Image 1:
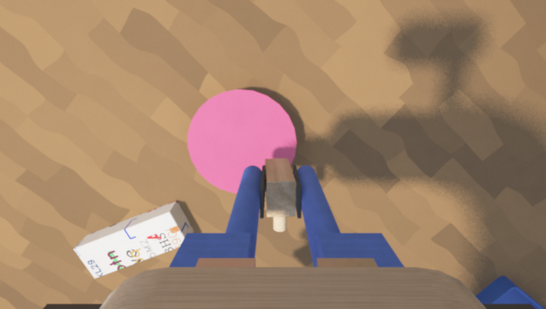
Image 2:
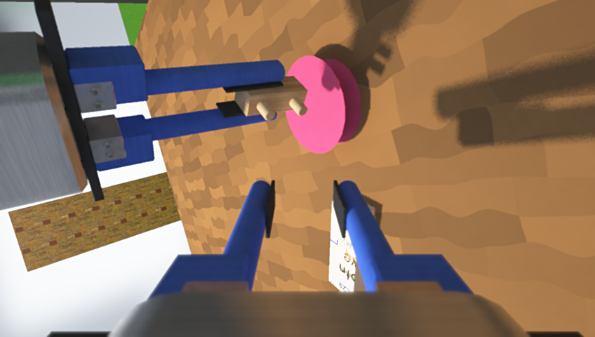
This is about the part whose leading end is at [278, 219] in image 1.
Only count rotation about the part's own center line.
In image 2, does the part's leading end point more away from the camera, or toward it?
Toward
